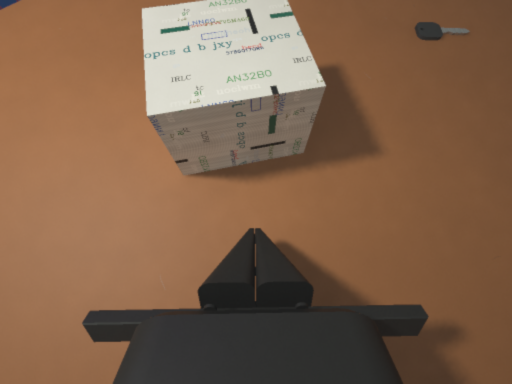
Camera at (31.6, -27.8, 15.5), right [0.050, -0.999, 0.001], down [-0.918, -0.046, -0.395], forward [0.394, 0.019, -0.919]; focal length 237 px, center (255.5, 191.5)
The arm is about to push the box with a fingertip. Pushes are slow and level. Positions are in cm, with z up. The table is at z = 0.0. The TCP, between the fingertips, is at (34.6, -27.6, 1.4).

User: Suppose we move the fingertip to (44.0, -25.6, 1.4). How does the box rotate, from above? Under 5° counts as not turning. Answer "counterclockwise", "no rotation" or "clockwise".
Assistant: no rotation
